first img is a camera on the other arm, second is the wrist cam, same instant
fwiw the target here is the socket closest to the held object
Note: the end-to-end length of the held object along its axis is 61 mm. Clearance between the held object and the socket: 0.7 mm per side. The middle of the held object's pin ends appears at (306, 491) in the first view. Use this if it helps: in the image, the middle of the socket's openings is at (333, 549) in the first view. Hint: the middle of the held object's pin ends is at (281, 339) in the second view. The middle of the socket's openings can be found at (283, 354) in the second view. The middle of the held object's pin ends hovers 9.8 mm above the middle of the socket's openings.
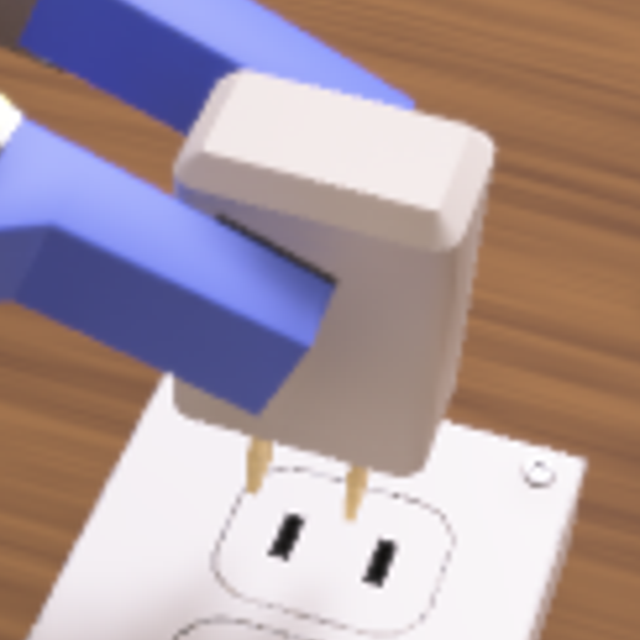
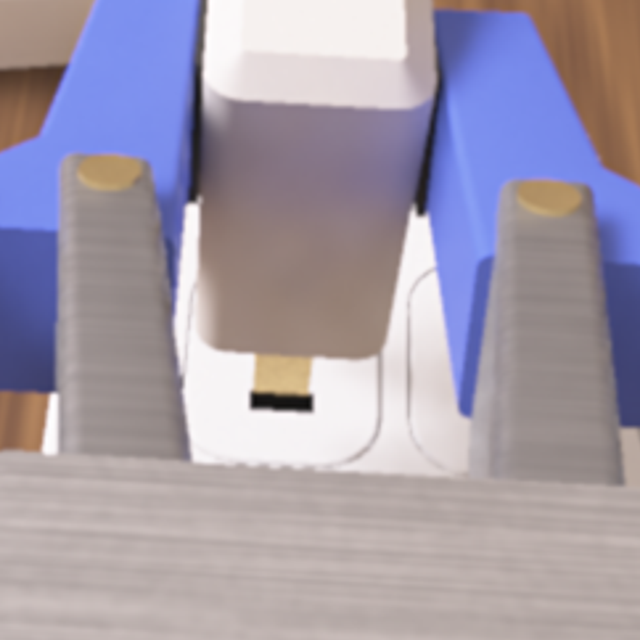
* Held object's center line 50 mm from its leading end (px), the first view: (331, 210)
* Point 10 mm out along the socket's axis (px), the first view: (336, 500)
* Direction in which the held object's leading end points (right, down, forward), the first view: [-0.04, 0.55, 0.83]
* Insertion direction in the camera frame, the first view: [-0.02, 0.59, 0.81]
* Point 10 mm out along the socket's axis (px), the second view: (285, 308)
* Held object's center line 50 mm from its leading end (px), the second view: (314, 34)
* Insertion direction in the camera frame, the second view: [0.00, 0.66, 0.75]
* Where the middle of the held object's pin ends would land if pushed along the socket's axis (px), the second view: (279, 384)
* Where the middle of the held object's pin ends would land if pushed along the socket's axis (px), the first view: (304, 539)
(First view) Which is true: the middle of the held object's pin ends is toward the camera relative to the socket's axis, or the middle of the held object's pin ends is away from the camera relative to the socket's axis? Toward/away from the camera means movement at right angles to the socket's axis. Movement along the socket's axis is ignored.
Away
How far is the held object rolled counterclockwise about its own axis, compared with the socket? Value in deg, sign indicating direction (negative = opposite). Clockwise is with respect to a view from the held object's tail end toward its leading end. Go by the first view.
1
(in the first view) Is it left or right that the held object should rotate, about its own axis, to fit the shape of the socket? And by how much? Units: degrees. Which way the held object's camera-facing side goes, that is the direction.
Left, 1°
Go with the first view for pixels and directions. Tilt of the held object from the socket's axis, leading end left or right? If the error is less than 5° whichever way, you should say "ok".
ok
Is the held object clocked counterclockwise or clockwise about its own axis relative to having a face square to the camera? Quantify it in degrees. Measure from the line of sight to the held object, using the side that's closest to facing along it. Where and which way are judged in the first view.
Clockwise, 14°
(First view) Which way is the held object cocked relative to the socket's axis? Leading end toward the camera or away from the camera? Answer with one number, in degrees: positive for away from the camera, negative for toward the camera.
2
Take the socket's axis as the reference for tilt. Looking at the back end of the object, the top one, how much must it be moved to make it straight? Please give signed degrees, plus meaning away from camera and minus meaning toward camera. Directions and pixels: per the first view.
+2°
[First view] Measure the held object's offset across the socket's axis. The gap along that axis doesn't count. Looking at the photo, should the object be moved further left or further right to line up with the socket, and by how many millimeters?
Further right, 3.8 mm
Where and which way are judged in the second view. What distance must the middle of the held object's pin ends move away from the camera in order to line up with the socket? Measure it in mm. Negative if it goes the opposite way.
4.1
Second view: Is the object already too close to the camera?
Yes
